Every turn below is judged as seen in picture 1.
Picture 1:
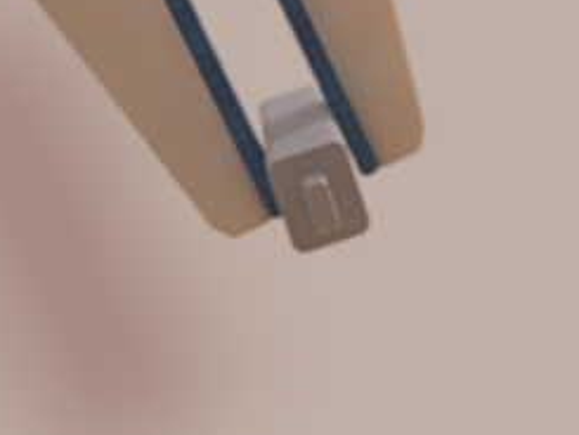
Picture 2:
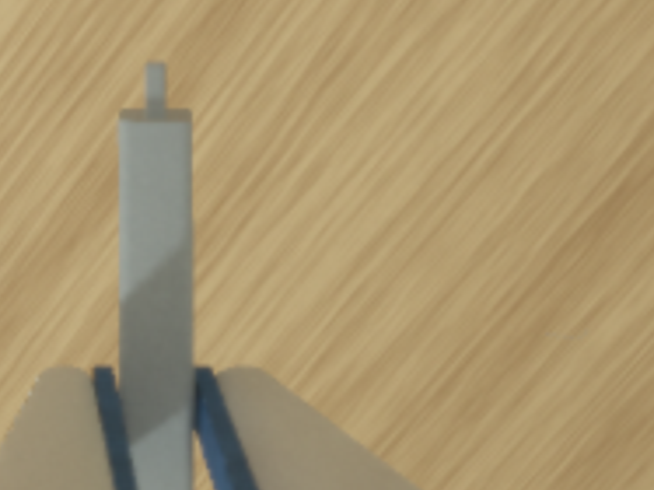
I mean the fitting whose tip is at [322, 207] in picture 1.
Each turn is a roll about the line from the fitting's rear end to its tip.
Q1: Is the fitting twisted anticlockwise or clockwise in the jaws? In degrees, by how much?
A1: 7 degrees clockwise
